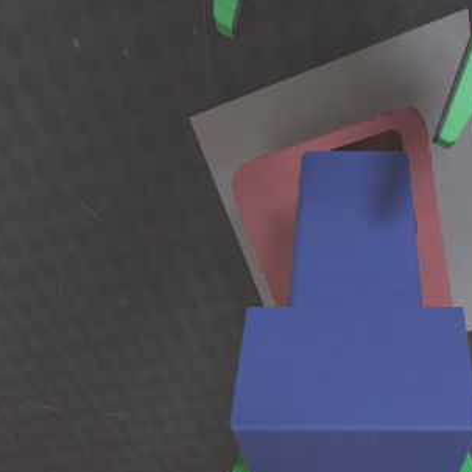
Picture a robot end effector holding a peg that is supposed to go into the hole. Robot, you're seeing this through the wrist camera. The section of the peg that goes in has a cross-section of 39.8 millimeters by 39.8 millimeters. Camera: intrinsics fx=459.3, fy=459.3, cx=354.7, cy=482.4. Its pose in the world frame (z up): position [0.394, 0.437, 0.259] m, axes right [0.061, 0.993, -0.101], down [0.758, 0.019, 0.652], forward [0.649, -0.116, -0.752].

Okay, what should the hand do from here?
Tilt the peg's rear end 5° to the left and 22° toward the top of the picture, pivoting on its tip. Twist it 17° anticlockwise, as seen from its rear end. Move the peg 2 mm to the right and 1 mm toward the bottom of the picture. Then slide it straight in.

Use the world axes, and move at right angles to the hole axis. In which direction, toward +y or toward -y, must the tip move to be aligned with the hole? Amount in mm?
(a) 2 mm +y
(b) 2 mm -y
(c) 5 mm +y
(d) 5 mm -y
a

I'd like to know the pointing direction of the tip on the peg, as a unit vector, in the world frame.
[-0.38, -0.07, -0.92]

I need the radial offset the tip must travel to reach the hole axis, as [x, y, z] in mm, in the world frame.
[1.4, 1.7, 0.0]

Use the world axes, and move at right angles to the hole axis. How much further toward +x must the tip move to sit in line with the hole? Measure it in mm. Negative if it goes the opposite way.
1

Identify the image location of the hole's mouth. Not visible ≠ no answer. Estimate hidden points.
(362, 200)

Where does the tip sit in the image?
(355, 204)

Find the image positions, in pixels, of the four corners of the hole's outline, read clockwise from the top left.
(302, 159), (399, 126), (419, 238), (331, 263)

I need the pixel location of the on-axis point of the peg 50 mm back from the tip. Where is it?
(355, 291)

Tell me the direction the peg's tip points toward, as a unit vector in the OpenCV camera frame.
[0.00, -0.89, 0.46]

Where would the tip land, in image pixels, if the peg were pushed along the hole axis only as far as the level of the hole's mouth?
(358, 197)

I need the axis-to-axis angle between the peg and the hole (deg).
23°
